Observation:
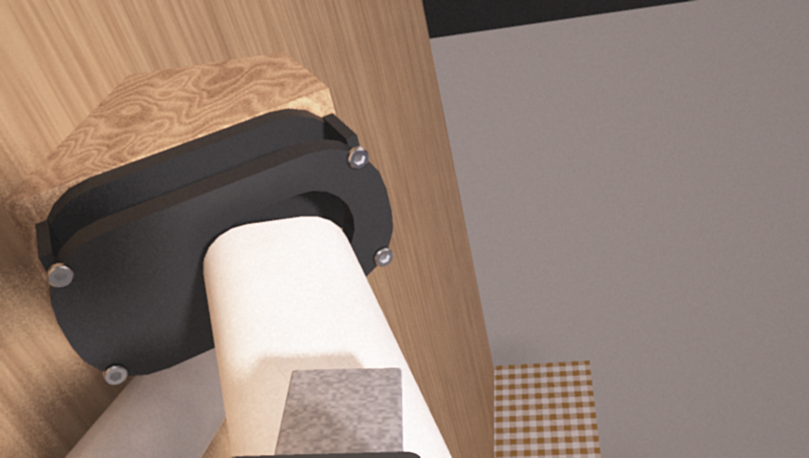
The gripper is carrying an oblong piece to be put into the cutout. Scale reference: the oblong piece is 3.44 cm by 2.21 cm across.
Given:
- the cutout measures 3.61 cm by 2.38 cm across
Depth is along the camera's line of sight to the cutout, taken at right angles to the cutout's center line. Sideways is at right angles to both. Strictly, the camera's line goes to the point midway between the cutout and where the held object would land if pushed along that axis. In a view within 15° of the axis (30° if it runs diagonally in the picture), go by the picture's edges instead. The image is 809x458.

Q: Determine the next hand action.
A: Tilt the oblong piece's back end 8° right, pivoting on its tip. Roll it 12° counterclockwise, as seen from its back end. Move the oblong piece 4 mm right and 2 mm away from the camera. Then push it straight in.
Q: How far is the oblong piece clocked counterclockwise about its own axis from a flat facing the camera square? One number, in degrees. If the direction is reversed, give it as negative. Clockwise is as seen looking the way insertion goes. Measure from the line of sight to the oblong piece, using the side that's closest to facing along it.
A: -10
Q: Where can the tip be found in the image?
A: (278,261)
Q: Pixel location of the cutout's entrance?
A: (287,244)
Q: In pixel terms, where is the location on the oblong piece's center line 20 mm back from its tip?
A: (293,310)
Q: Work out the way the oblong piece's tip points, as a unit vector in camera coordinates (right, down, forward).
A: [-0.30, -0.49, 0.82]
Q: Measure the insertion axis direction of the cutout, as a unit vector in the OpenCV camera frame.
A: [-0.43, -0.44, 0.79]
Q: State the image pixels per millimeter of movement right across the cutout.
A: 4.1
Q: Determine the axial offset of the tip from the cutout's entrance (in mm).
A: 8
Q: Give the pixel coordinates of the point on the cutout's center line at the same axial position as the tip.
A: (297,259)
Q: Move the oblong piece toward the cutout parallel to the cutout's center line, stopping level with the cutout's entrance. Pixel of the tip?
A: (268,246)
